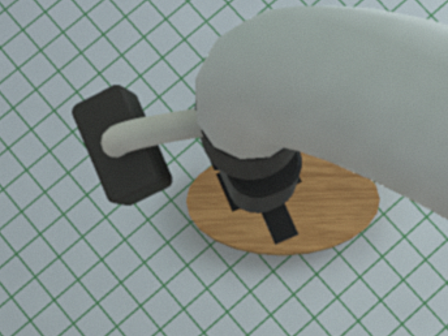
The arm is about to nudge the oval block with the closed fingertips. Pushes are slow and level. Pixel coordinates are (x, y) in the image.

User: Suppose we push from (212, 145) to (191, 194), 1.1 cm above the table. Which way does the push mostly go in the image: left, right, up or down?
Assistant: down

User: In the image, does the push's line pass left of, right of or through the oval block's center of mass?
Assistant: Left of it

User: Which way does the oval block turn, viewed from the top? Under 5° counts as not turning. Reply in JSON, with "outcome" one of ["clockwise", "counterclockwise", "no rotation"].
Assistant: {"outcome": "counterclockwise"}
